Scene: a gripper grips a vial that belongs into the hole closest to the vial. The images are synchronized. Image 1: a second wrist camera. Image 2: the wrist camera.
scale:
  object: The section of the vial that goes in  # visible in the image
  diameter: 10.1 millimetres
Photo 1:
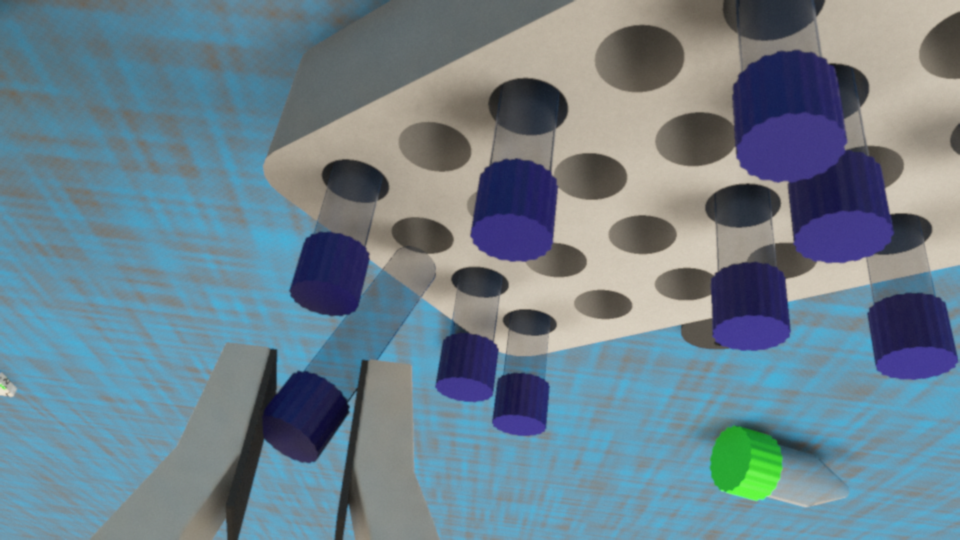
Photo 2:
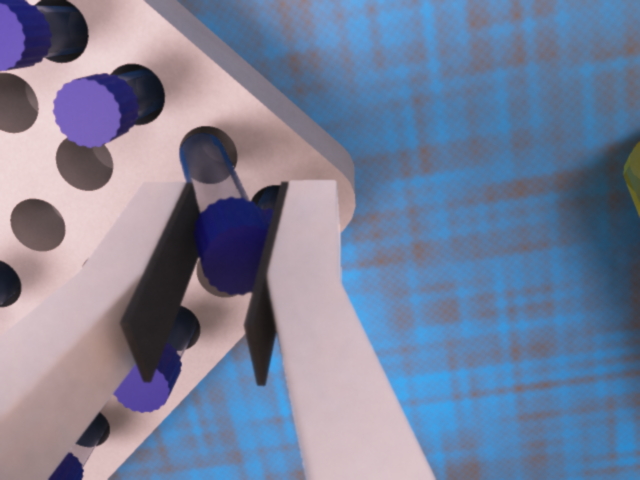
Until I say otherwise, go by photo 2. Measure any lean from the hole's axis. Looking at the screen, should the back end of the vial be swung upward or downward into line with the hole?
upward
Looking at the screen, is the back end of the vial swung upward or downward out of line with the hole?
downward
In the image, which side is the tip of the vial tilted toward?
Left
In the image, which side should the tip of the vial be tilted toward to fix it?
Right
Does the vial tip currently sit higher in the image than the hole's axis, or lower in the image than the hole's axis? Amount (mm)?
1.7 mm higher
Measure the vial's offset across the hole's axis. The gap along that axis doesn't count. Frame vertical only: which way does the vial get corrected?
Toward the bottom
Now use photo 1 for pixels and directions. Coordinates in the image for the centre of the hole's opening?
(422, 236)
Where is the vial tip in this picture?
(417, 262)
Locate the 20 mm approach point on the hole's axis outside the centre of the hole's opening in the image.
(406, 316)
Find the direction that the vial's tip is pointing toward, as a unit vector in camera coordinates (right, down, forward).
[0.41, -0.64, 0.65]
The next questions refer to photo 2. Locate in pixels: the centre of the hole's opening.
(208, 155)
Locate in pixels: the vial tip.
(201, 153)
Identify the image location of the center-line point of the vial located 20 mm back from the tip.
(215, 188)
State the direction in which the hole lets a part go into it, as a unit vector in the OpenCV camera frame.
[0.05, -0.34, 0.94]
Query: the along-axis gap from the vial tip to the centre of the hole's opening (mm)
5.9
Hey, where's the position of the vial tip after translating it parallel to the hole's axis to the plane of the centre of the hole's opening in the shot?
(207, 148)
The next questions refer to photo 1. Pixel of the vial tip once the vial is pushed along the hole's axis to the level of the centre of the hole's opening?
(421, 240)
